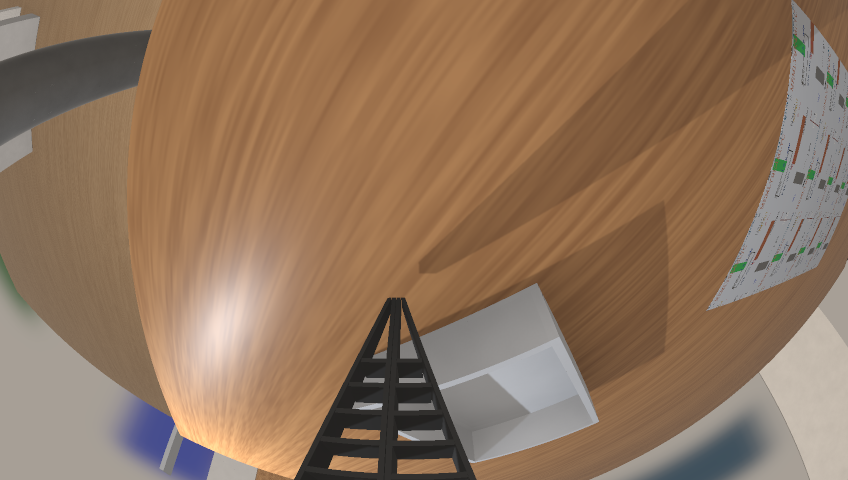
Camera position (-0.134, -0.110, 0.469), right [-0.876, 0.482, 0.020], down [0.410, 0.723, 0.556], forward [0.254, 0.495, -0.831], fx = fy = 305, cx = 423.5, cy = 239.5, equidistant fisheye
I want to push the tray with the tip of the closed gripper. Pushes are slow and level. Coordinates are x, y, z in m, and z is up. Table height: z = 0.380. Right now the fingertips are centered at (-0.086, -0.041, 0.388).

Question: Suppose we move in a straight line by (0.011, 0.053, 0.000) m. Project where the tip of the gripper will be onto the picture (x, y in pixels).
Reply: (435, 373)

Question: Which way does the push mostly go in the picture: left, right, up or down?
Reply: down

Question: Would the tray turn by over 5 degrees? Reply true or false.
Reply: true

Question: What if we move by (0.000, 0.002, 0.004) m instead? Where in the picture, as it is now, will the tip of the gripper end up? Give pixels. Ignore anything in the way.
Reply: (399, 313)

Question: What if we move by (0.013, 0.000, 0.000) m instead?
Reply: (368, 314)

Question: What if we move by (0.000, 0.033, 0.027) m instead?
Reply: (440, 401)
